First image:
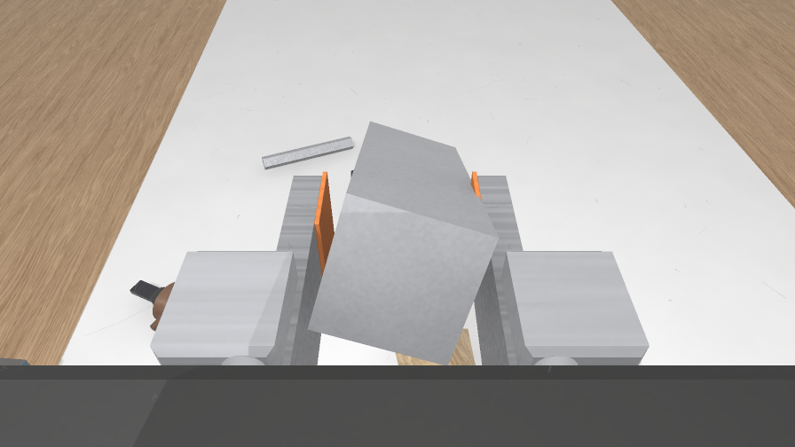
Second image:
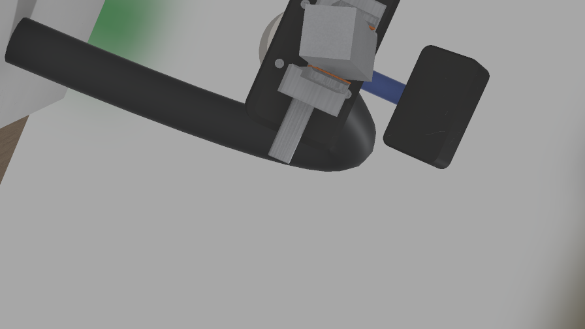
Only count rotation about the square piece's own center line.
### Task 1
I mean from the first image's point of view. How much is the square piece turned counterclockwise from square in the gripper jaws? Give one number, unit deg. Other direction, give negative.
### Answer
-17
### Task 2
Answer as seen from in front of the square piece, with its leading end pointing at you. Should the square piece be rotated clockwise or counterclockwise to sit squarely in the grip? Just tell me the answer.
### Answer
clockwise
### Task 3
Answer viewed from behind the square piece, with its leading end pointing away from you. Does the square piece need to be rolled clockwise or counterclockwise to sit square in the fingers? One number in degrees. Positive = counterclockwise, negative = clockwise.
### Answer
17
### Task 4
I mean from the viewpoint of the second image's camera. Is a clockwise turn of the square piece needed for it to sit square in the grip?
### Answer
yes
